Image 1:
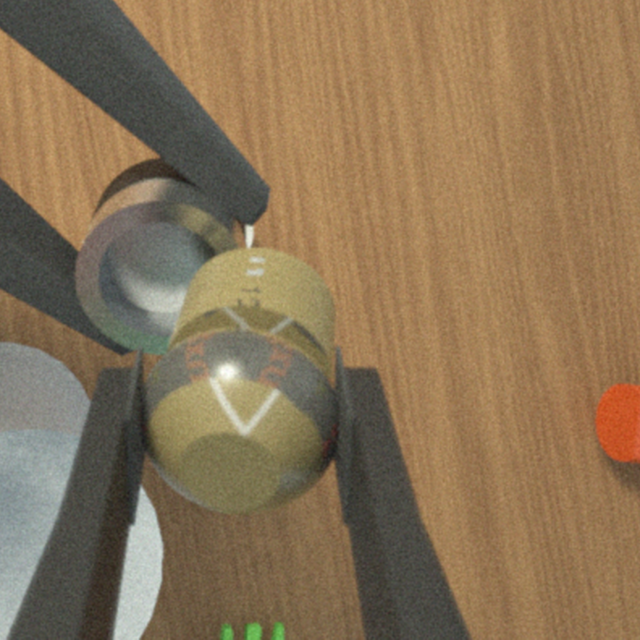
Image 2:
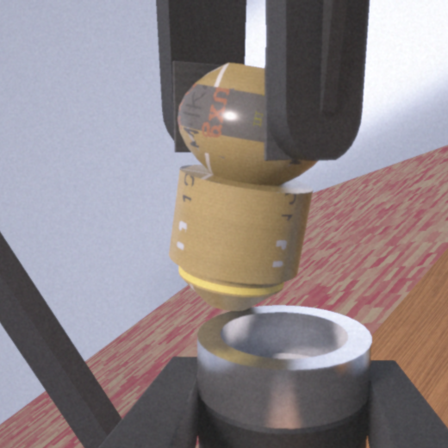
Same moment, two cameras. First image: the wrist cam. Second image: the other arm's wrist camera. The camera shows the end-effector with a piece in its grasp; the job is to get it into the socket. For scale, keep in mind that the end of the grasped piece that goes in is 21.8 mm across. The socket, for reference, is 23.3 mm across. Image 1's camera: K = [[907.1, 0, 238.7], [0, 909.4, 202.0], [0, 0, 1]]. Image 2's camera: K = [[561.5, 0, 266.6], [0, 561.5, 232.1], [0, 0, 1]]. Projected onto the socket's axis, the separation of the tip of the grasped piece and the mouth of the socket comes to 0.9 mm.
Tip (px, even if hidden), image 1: (264, 286)
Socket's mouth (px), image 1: (161, 280)
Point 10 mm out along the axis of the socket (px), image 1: (156, 307)
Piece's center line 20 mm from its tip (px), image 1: (252, 352)
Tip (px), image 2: (227, 301)
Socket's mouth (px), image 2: (284, 332)
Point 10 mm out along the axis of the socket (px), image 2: (285, 279)
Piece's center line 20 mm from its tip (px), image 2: (242, 208)
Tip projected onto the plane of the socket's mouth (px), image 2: (227, 305)
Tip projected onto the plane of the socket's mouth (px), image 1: (264, 283)

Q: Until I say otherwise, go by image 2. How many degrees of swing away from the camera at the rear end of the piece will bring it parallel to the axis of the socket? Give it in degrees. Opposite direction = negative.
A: +2.7

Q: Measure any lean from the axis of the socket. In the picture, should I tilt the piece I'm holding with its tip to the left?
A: No

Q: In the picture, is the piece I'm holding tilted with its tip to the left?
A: Yes

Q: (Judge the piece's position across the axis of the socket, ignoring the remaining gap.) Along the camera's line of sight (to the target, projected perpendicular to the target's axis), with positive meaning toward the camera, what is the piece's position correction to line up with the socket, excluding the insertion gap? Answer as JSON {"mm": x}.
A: {"mm": 15.3}

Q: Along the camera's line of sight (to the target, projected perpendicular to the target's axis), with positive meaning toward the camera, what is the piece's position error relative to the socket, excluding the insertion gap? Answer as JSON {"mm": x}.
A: {"mm": -15.3}
